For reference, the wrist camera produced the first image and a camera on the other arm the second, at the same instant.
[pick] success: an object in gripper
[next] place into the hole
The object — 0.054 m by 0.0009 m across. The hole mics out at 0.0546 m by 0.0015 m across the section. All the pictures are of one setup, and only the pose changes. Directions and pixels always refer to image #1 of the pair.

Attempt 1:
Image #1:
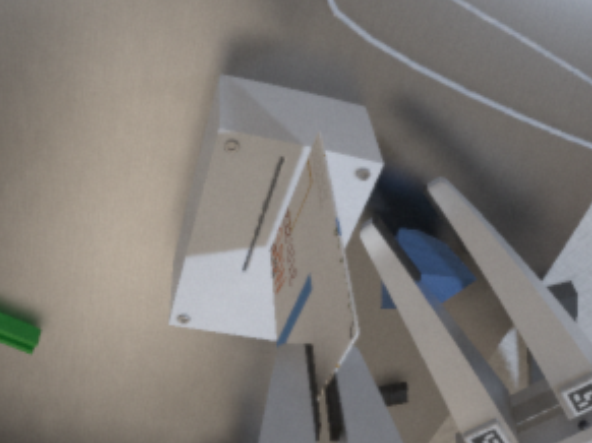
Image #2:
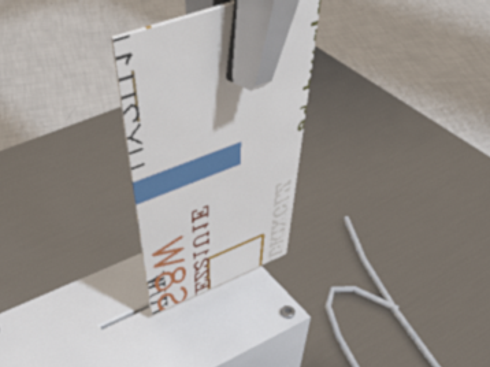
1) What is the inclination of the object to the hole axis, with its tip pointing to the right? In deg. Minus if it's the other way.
-0.2
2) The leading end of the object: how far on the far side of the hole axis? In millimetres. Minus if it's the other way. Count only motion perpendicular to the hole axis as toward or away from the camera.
-12.2
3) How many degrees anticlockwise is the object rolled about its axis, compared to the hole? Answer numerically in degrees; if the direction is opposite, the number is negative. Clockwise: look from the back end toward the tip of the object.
-1.3
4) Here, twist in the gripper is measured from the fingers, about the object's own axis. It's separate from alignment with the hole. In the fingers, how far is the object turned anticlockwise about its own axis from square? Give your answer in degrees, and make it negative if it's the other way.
-13.9
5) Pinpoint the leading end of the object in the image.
(293, 194)
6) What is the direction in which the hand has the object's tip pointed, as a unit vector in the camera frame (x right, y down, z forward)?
[-0.02, -0.78, 0.63]

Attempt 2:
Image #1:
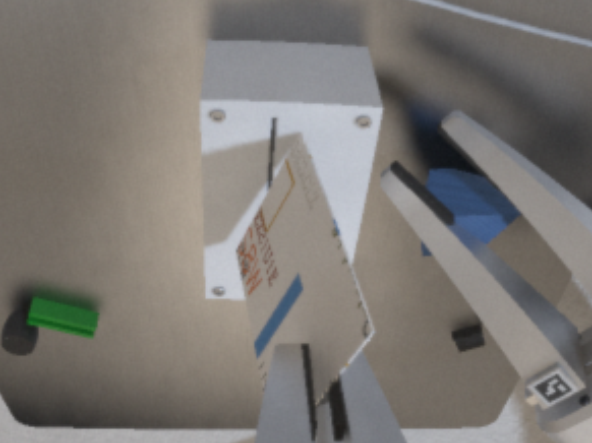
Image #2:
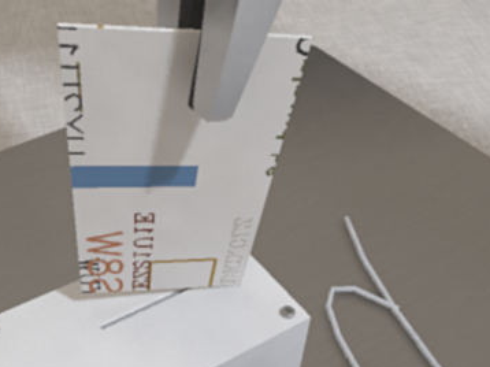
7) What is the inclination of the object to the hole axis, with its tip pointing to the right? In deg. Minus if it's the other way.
-9.0
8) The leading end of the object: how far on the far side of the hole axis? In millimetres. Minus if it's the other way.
2.5
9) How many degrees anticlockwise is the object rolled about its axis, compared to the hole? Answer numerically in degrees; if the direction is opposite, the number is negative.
-22.2
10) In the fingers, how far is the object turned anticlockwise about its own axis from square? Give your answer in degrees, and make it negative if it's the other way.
-21.8
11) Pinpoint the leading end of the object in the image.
(267, 194)
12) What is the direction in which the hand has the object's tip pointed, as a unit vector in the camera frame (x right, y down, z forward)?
[-0.13, -0.77, 0.62]
